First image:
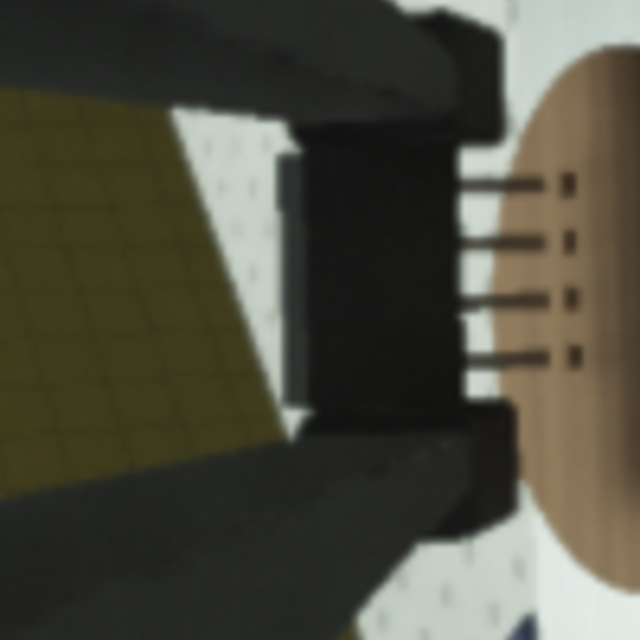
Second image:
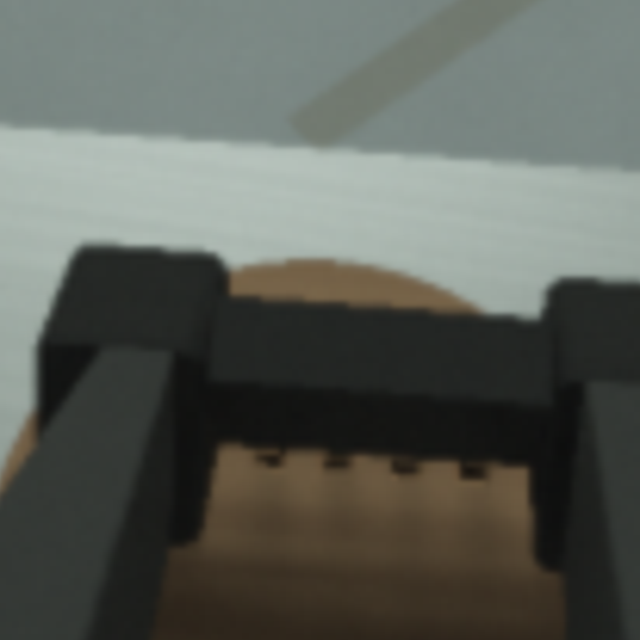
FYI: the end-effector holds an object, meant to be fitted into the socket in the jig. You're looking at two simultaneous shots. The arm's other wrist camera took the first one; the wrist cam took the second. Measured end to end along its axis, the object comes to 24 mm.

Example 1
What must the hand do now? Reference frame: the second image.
It's lined up and straight, so guide it straight in.
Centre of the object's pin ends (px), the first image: (544, 271)
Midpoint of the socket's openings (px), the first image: (570, 270)
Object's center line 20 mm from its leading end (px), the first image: (333, 278)
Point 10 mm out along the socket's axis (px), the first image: (469, 274)
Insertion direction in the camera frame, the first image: [0.86, -0.02, 0.51]
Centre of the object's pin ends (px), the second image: (373, 451)
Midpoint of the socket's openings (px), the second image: (372, 459)
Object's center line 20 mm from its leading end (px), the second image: (380, 368)
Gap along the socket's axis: 2.8 mm
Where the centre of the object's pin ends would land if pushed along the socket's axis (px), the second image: (372, 461)
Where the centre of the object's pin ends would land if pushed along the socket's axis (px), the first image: (571, 270)
